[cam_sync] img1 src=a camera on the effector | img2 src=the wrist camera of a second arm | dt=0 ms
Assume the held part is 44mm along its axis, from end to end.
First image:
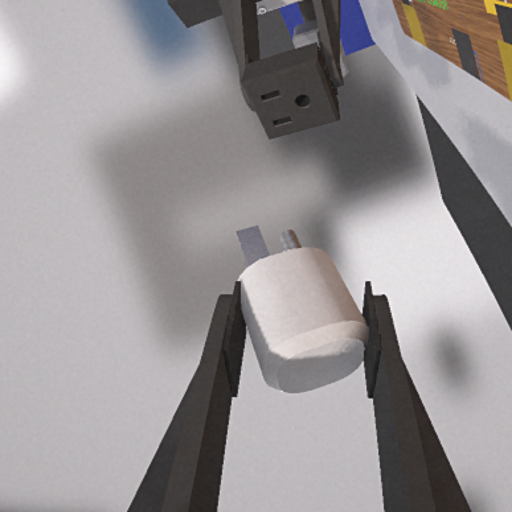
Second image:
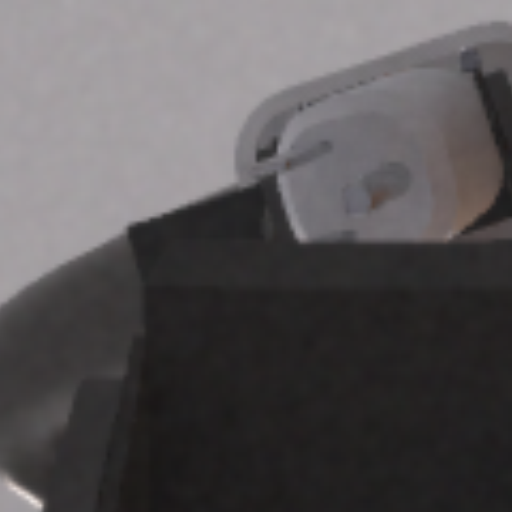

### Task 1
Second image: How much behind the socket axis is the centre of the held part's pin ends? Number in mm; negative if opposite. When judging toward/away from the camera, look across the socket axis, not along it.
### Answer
-1.8
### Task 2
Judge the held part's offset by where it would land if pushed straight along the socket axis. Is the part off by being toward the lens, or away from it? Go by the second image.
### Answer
Toward the lens, 1.8 mm.
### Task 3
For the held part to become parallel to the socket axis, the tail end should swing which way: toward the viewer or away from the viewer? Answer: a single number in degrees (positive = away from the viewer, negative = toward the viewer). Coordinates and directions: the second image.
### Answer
4.1
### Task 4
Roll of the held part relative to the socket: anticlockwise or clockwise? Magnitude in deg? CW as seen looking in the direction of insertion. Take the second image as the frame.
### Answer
clockwise, 15.9°
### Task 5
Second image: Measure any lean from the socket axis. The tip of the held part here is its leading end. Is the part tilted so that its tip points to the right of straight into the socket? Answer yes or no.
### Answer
no
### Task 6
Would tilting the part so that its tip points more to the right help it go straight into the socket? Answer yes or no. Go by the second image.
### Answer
yes
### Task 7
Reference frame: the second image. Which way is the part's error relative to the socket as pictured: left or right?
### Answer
Left
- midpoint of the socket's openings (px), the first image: [288, 105]
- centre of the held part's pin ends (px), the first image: [267, 240]
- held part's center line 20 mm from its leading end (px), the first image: [288, 291]
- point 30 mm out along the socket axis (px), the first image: [285, 153]
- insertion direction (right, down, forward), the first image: [0.01, -0.65, 0.76]
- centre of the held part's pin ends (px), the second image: [315, 209]
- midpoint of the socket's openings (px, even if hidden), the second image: [342, 397]
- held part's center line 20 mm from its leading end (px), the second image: [370, 179]
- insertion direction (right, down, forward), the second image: [0.00, 0.06, -1.00]
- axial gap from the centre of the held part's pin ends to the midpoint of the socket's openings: 64.8 mm
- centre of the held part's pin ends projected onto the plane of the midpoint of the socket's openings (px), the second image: [282, 368]
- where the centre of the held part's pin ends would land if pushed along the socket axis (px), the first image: [278, 114]
